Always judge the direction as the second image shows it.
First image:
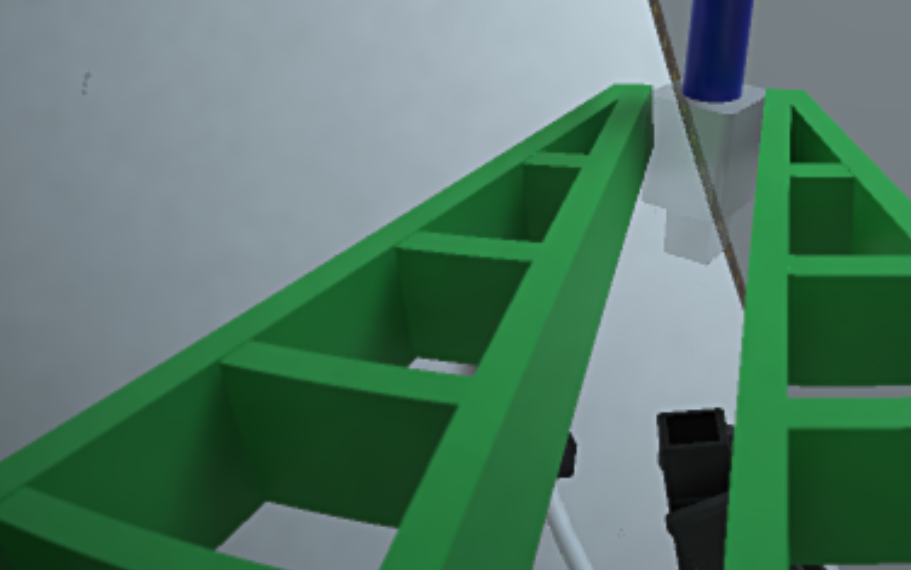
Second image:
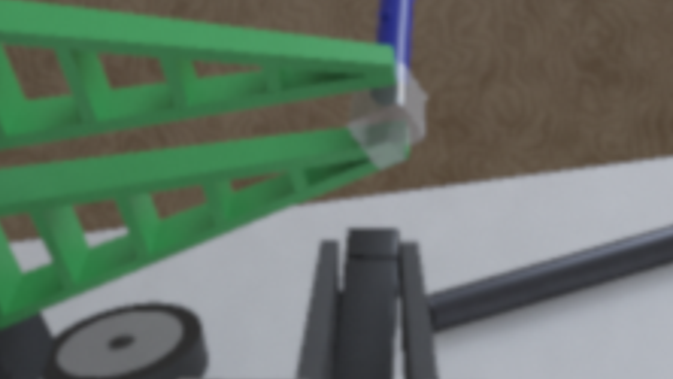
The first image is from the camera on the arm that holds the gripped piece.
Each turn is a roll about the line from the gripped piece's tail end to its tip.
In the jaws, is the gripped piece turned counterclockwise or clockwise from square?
counterclockwise

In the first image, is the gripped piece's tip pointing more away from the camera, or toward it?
away
